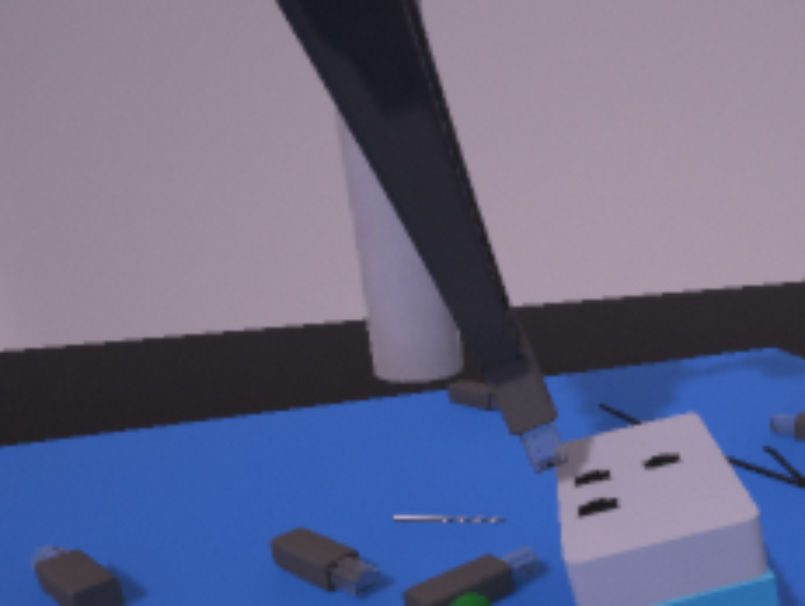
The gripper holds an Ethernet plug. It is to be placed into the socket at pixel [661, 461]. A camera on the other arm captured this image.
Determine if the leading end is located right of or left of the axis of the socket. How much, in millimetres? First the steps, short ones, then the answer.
Leading end at (552, 465), socket at (661, 461)
Gap along the axis ≈ 7.6 mm
Pushed straight in, it lands at (557, 485)
Its miss has a component of 106.8 px left
Scale that way ≈ 2.92 px/mm
Offset = 106.8 / 2.92 = 36.6 mm
Answer: left, 36.6 mm

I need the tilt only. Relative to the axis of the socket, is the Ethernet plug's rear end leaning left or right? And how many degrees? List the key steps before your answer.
Leading end at (552, 465)
30 mm back along its center line: (517, 383)
If it were straight, that would be at (529, 382)
The difference has a component of 13.0 px left
At about 3.1 px/mm, that's 13.0 / 3.1 = 4.2 mm
Its rear end leans asin(4.2 / 30) = 8° that way, so its leading end points right
Answer: left, 8°

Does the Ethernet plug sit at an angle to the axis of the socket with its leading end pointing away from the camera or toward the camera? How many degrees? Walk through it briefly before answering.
If it were straight, the Ethernet plug would be seen about 69° from end-on
It's seen about 78° from end-on
Its rear end leans 78 - 69 = 9° away from the camera, so its leading end points toward the camera
Answer: toward, 9°

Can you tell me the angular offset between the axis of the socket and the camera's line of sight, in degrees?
67°

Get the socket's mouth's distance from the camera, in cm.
26.3 cm
